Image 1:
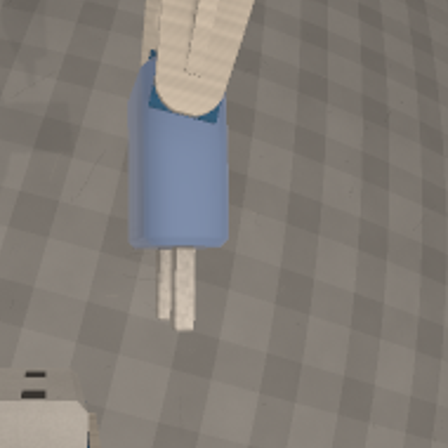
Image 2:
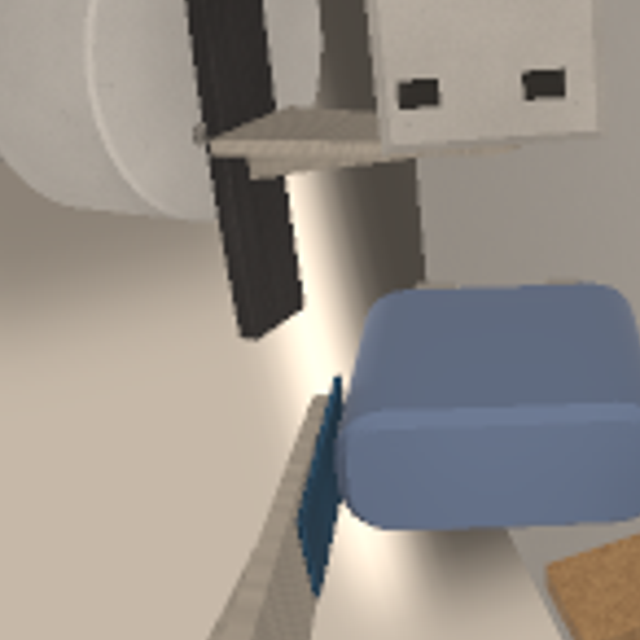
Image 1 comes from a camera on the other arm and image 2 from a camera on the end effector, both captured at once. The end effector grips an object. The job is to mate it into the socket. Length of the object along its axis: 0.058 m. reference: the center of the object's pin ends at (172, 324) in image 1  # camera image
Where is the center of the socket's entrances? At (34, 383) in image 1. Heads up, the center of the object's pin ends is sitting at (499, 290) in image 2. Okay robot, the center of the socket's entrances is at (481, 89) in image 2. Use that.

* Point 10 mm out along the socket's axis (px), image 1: (34, 340)
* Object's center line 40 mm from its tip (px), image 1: (172, 153)
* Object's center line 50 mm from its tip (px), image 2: (502, 444)
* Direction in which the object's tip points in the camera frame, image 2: [-0.04, -0.38, 0.93]
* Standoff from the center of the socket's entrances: 14 mm
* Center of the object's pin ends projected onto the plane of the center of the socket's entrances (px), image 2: (498, 260)
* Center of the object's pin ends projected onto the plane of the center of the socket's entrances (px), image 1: (170, 382)

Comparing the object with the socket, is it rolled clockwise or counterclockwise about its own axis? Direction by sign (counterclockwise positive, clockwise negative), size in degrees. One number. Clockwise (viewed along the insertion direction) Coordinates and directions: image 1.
-2

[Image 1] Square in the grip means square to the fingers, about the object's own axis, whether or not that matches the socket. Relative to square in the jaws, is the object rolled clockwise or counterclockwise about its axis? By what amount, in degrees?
Counterclockwise, 2°

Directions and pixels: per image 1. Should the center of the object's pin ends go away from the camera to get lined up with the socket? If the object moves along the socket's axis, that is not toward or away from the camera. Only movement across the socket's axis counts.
No

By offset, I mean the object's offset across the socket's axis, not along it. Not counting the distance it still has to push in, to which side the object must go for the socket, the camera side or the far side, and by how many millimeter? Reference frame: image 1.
To the camera side, 4 mm.

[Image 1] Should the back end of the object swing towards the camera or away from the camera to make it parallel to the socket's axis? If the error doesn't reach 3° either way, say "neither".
neither
